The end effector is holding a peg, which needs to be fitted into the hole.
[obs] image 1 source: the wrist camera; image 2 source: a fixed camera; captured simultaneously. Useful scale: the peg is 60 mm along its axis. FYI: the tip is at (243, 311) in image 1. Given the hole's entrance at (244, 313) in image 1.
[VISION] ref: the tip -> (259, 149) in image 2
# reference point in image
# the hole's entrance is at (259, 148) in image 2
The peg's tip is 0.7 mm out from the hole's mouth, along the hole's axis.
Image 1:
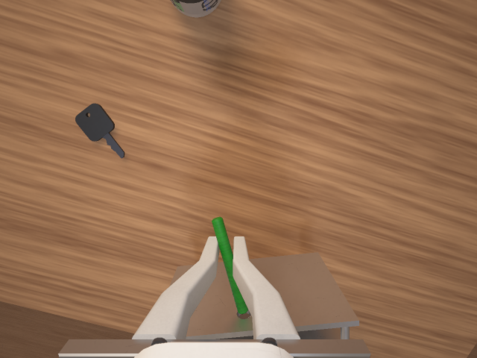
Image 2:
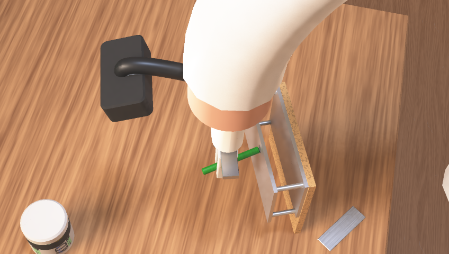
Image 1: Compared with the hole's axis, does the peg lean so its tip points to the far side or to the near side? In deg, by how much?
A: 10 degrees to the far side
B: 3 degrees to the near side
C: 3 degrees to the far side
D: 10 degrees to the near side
D
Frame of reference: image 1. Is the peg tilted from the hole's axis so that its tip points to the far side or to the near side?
Near side
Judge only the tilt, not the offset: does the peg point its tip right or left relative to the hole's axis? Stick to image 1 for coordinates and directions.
Right
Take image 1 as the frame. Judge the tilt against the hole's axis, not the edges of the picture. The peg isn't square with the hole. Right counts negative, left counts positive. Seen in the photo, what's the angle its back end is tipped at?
9°
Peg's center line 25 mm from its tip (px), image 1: (232, 273)
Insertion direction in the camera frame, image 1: [0.11, 0.96, 0.24]
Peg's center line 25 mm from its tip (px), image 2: (235, 158)
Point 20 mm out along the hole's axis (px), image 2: (239, 151)
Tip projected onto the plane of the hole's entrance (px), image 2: (259, 149)
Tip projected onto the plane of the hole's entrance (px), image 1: (243, 312)
